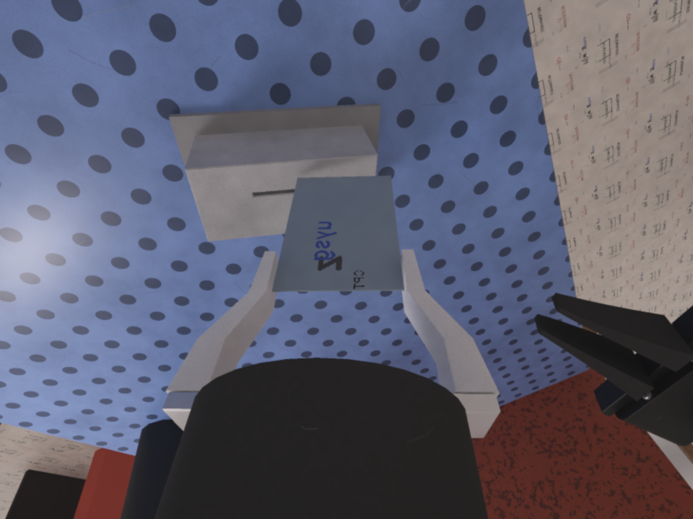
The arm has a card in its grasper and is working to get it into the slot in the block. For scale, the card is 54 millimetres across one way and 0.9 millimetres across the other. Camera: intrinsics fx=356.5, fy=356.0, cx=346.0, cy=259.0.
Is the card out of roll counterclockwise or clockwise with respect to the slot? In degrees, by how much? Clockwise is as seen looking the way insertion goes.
3° counterclockwise

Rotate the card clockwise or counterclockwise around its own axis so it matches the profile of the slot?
Clockwise

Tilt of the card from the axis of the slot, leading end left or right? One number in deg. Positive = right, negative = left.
12

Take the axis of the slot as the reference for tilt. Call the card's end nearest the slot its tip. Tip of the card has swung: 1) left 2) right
2

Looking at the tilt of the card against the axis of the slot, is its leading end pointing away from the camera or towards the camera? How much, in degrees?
1° towards

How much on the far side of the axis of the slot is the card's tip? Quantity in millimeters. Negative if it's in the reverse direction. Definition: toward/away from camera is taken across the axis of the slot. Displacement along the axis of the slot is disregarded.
-6.1
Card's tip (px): (343, 177)
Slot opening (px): (300, 190)
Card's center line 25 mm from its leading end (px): (342, 202)
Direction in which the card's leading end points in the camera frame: [0.03, -0.70, 0.71]
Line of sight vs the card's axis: 32°
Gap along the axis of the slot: 7.3 mm
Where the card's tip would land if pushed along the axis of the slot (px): (341, 171)
